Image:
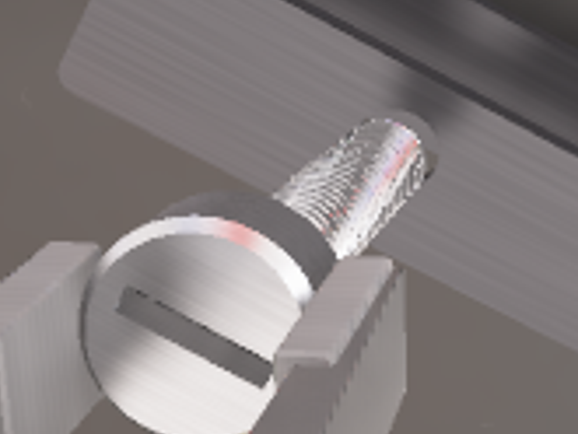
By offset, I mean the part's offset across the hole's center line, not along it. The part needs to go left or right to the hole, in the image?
Left
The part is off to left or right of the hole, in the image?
Right
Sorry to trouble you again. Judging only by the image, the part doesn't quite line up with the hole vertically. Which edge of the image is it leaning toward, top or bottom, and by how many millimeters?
Top, 4.2 mm
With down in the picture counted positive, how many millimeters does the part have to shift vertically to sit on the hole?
4.2 mm
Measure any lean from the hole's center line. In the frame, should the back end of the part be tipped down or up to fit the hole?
down
